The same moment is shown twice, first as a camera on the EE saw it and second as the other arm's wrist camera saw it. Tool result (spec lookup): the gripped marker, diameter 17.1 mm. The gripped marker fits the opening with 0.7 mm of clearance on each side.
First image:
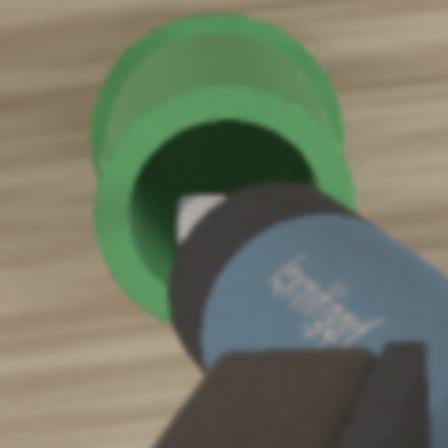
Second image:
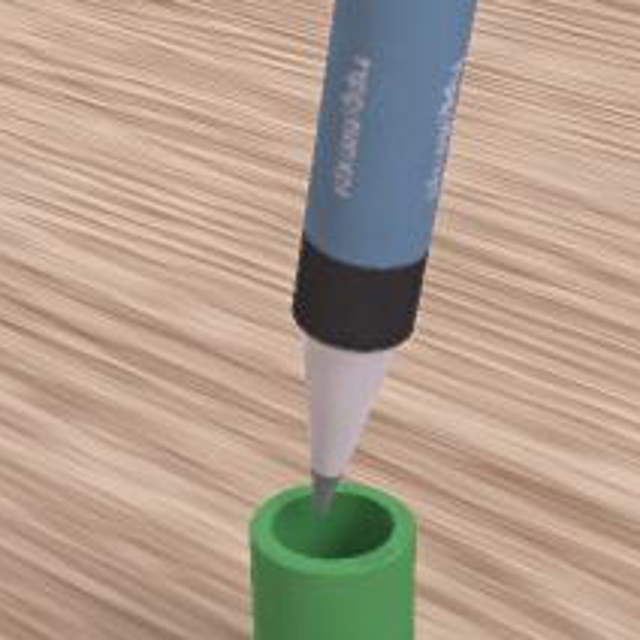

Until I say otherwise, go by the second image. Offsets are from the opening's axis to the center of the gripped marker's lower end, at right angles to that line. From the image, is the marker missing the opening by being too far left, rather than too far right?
Yes
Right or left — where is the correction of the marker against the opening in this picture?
Right
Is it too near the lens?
No
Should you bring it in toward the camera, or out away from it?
In toward the camera
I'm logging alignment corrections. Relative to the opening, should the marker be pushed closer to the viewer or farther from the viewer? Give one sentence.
It should be pushed closer to the viewer.
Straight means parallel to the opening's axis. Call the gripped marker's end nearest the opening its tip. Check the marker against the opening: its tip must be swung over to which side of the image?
Right
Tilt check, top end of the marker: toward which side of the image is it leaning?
Right
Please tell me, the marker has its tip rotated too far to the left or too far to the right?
Too far to the left.
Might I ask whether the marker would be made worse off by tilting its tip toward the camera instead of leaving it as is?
No
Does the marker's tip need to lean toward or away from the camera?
It needs to lean toward the camera.
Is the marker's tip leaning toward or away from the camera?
It's leaning away from the camera.
